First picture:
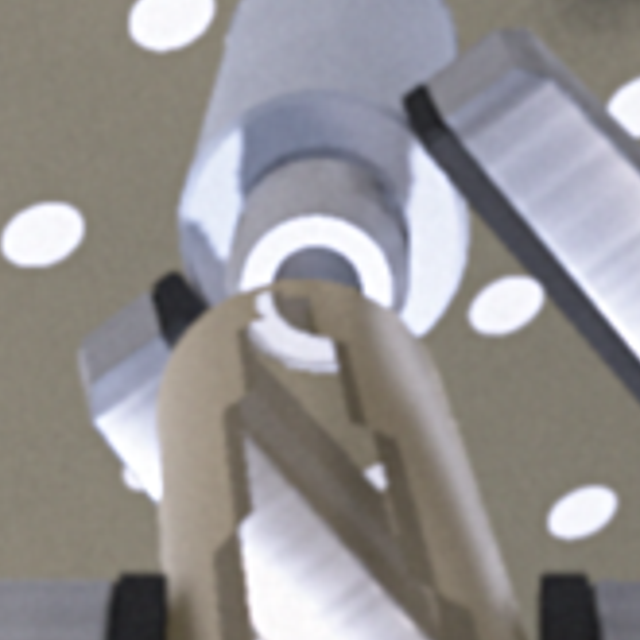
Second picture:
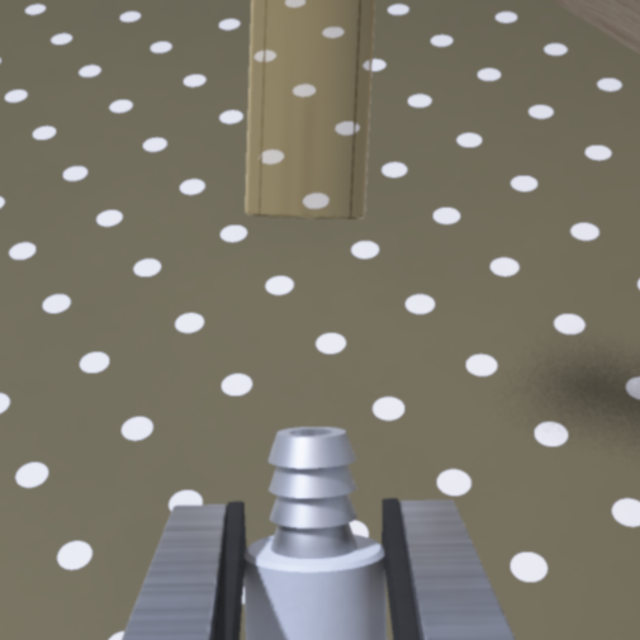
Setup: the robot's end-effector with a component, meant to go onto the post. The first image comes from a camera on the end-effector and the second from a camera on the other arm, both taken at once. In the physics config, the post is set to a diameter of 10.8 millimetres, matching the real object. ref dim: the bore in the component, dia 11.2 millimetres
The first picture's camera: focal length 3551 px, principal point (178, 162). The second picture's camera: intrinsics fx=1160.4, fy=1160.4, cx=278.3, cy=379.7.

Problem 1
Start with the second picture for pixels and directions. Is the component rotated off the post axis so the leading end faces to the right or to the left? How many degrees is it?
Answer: 3.6° left
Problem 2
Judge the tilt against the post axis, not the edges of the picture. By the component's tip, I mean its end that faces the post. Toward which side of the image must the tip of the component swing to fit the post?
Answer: Right
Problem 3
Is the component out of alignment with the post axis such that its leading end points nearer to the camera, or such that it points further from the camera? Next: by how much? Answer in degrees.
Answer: 3.2° further
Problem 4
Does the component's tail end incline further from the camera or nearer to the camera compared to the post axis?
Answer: Nearer
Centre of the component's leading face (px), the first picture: (299, 417)
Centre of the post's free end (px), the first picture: (316, 289)
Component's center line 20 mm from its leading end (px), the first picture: (323, 543)
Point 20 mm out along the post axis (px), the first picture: (306, 382)
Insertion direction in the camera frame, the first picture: [0.06, -0.20, 0.98]
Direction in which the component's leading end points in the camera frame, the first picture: [-0.02, -0.21, 0.98]
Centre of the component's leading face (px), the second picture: (304, 216)
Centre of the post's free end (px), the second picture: (311, 432)
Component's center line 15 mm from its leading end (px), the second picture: (309, 88)
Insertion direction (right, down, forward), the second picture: [0.03, 0.99, 0.11]
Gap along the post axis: 26.3 mm
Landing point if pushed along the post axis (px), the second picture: (309, 432)
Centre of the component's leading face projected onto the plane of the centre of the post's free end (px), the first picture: (313, 291)
